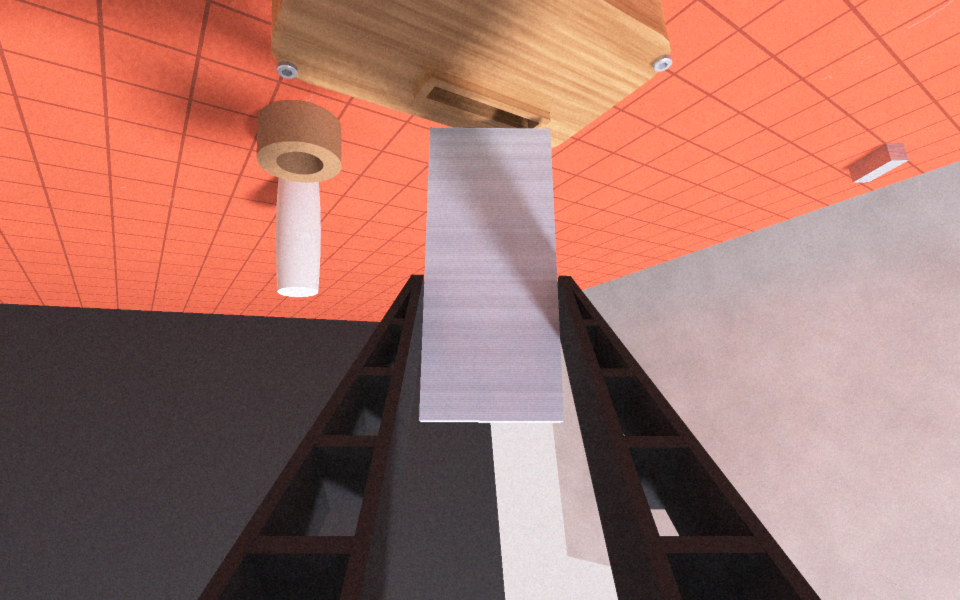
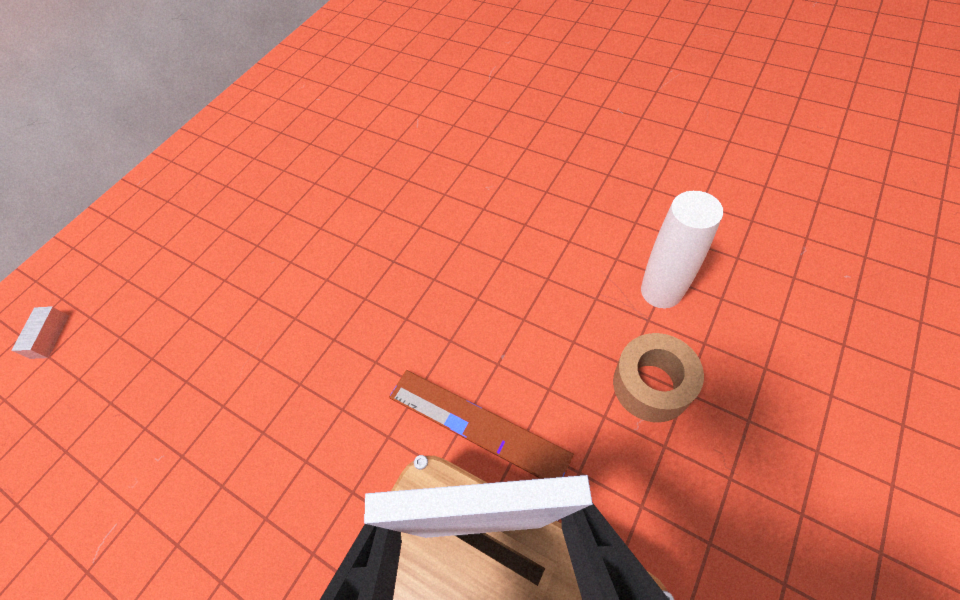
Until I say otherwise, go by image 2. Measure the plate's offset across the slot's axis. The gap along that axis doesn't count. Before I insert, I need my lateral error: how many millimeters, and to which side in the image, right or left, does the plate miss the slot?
1.7 mm, left

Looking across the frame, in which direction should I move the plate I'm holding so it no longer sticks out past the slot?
To the right.

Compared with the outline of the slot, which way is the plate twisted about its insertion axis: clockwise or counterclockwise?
It's twisted counterclockwise.

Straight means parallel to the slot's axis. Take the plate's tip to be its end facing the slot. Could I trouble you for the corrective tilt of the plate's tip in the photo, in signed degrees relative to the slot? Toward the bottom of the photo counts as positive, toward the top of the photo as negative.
+2.6°

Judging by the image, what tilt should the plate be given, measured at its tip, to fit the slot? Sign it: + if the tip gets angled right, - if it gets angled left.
5.0°

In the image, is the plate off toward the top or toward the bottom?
Top

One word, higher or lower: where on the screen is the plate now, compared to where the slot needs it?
higher
